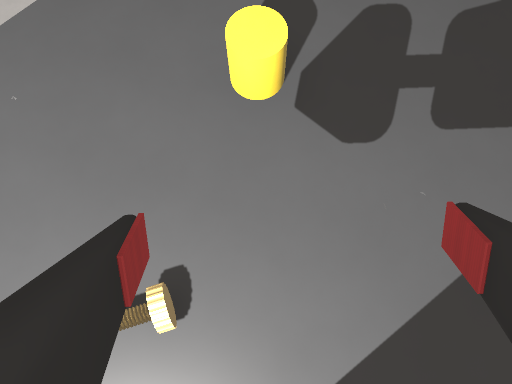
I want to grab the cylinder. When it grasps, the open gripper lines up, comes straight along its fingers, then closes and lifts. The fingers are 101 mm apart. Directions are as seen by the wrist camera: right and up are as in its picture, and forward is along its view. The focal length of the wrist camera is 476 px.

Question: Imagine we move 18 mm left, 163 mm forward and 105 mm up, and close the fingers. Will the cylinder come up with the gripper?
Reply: Yes.

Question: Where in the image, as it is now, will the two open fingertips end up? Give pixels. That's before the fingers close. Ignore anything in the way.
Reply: [174, 60] and [322, 54]

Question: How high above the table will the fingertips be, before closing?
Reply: 29 mm

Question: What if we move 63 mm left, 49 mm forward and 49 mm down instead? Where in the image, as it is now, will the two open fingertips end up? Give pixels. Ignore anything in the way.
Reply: [30, 336] and [257, 327]

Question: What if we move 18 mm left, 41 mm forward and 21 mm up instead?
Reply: [127, 176] and [363, 167]

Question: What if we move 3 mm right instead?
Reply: [155, 235] and [452, 224]

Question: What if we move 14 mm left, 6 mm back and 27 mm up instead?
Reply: [101, 155] and [407, 144]

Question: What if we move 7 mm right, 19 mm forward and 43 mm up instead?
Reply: [176, 118] and [441, 108]

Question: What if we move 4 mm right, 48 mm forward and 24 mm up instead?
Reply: [181, 170] and [410, 162]

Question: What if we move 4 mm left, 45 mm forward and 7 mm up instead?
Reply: [161, 208] and [393, 200]
